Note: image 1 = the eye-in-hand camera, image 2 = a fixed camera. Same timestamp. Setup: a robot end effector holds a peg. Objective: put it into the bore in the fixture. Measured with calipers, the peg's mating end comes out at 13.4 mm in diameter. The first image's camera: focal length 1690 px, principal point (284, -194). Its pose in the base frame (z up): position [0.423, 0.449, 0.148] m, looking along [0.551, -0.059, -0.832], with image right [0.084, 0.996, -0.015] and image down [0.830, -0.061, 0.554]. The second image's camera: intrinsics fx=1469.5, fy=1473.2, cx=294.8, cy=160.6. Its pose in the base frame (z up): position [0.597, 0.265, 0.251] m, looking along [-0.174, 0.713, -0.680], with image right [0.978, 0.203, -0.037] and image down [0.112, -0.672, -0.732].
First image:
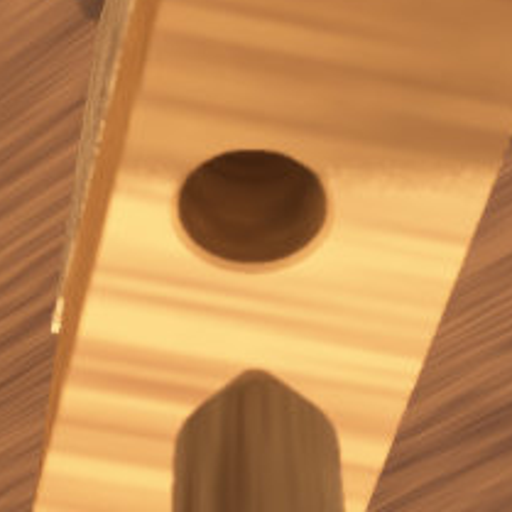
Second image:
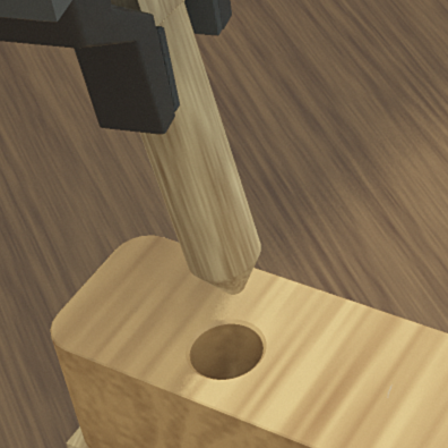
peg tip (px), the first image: (255, 384)
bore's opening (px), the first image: (252, 212)
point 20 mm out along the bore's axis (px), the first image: (249, 381)
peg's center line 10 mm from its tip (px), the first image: (257, 471)
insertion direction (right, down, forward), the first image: [-0.01, -0.48, 0.88]
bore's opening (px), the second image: (226, 349)
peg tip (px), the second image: (235, 287)
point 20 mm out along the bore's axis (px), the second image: (210, 273)
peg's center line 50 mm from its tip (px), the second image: (157, 59)
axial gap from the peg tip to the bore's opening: 16.6 mm
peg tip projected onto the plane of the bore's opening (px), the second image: (247, 350)
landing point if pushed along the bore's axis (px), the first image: (257, 246)

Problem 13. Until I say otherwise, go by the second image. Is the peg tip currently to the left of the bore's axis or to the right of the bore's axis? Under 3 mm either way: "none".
right

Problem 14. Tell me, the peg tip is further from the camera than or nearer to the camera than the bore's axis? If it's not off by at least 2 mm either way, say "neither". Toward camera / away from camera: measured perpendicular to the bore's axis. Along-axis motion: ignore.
neither

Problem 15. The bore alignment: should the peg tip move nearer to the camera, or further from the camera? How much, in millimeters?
further, 1.5 mm

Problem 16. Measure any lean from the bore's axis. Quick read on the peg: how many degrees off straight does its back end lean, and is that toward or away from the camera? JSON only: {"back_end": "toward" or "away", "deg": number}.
{"back_end": "away", "deg": 4}

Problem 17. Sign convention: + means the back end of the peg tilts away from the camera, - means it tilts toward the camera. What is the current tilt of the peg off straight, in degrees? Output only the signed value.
+4

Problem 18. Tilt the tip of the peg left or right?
Left

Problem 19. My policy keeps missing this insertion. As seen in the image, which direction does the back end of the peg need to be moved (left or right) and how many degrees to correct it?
Right, 6 degrees

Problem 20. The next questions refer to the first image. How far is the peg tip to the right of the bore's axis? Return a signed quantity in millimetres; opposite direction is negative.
+0.5
